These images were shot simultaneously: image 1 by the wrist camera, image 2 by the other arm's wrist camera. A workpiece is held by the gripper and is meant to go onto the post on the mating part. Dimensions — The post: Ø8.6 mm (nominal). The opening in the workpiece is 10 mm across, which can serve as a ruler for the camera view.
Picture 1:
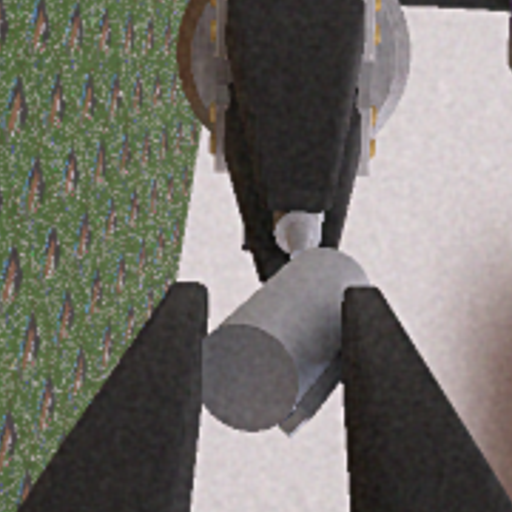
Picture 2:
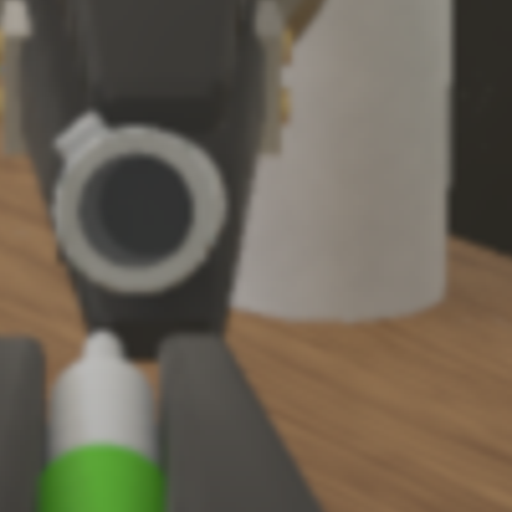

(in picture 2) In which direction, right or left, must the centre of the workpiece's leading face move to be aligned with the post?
left
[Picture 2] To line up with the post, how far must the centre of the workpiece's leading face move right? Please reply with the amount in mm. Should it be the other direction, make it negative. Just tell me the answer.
-2.9
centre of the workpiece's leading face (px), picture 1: (326, 293)
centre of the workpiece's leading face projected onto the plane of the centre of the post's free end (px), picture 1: (323, 240)
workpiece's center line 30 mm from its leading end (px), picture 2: (151, 204)
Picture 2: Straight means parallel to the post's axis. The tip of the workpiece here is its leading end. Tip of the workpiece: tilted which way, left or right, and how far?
3° to the left
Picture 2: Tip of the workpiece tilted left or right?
Left
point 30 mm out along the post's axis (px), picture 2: (102, 217)
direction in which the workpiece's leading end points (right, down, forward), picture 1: [0.32, -0.18, 0.93]
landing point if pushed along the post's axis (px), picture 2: (139, 303)
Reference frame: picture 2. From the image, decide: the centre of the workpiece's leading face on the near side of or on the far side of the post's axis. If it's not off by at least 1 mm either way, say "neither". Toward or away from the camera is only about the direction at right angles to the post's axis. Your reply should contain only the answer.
near side
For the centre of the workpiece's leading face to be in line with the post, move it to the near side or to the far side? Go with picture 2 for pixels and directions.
far side
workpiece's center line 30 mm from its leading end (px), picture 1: (256, 366)
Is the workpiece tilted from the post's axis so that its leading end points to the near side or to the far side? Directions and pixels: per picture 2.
near side
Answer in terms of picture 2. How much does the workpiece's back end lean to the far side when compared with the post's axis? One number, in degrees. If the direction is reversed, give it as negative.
19
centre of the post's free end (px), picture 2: (102, 349)
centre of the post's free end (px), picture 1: (298, 257)
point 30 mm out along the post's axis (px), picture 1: (300, 336)
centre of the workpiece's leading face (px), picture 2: (136, 210)
